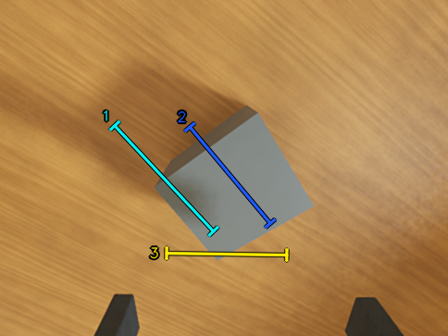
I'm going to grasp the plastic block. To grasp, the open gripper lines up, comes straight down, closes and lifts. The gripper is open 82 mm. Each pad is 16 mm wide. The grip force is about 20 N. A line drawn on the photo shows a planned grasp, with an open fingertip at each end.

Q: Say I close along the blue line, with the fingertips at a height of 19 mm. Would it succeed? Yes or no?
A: Yes
